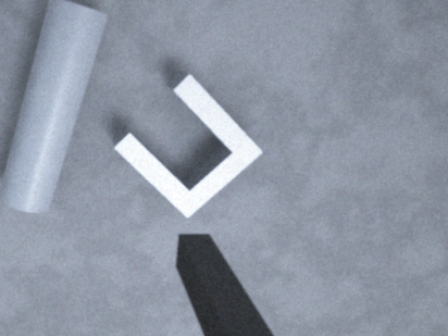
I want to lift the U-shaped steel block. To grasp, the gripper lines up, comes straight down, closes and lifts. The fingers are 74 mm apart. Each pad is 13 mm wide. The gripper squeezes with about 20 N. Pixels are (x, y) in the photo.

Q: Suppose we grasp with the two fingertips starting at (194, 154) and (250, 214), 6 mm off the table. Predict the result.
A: It's held firmly, and lifts cleanly.
